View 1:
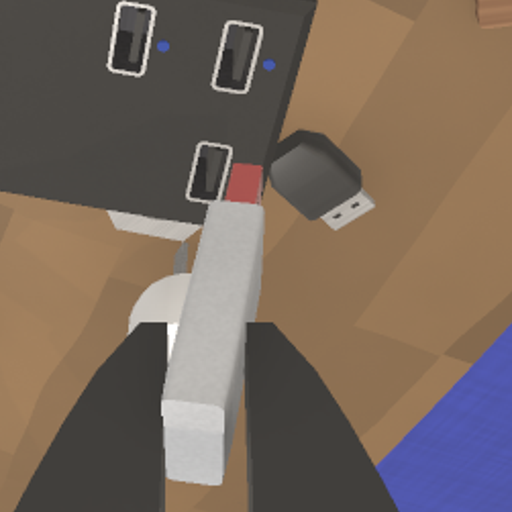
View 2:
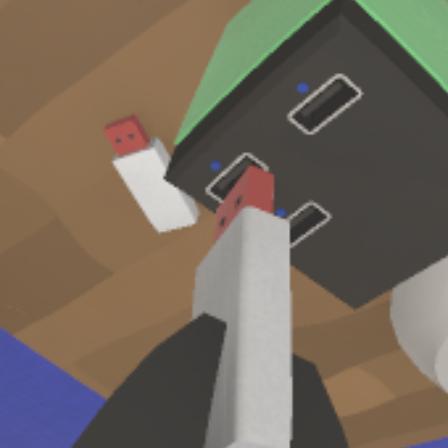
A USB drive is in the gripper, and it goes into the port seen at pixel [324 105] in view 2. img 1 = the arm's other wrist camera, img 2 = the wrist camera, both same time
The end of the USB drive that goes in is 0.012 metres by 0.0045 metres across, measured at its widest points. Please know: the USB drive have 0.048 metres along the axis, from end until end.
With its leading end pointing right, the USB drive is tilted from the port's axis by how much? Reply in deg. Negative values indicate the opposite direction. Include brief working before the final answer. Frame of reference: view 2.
Leading end at (244, 192)
30 mm back along its center line: (236, 343)
If it were straight, that would be at (213, 332)
The difference has a component of 23.6 px right
At about 7.28 px/mm, that's 23.6 / 7.28 = 3.2 mm
Its tail end leans asin(3.2 / 30) = 6° that way, so its leading end points left
Answer: -6

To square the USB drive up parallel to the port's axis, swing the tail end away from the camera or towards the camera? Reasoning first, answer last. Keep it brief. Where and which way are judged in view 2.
If it were straight, the USB drive would be seen about 40° from end-on
It's seen about 44° from end-on
Its tail end leans 44 - 40 = 4° away from the camera, so its leading end points towards the camera
Answer: Towards

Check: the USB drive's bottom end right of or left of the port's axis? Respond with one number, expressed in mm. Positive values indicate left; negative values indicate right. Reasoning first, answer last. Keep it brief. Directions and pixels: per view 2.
Leading end at (244, 192), port at (324, 105)
Gap along the axis ≈ 18.6 mm
Pushed straight in, it lands at (259, 131)
Its miss has a component of 58.3 px left
Scale that way ≈ 5.48 px/mm
Offset = 58.3 / 5.48 = 10.6 mm
Answer: 10.6

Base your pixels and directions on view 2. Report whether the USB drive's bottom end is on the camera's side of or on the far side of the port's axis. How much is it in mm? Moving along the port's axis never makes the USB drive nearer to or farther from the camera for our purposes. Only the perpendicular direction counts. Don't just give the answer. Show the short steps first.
View 2: leading end at (244, 192), port at (324, 105)
View 1: leading end at (247, 193), port at (208, 173)
Let g be the gap along the axis, d the offset away from view 2's camera, and s the offset to the right in view 2
s ≈ -10.6 mm
In view 2 it looks 15.7 mm out along the axis: 0.51 g + 0.85 d + 0.08 s = 15.7
In view 1 it looks 2.8 mm out along the axis: 0.64 g - 0.69 d + 0.33 s = 2.8
Solving: g = 18.7 mm, d = 8.2 mm
Answer: 8.2 mm to the far side

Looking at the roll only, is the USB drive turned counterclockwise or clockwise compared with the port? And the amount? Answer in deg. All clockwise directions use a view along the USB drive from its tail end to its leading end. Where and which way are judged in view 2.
10° counterclockwise

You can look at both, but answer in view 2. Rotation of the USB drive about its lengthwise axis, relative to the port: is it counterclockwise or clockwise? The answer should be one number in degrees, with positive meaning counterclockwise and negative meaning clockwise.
10

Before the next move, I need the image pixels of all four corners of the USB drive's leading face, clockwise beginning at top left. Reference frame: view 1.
(233, 161), (262, 164), (260, 224), (232, 221)

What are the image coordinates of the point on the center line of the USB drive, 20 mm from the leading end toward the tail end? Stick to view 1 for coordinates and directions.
(228, 283)

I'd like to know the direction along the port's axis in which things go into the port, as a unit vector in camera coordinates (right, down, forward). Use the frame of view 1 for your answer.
[0.04, -0.56, 0.82]

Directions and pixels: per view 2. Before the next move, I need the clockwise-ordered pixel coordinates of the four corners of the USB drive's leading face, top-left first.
(250, 163), (274, 174), (239, 218), (216, 209)

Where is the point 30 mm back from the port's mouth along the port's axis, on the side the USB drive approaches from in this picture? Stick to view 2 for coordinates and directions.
(311, 209)

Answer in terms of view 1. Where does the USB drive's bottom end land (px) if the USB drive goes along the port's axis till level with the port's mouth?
(247, 121)
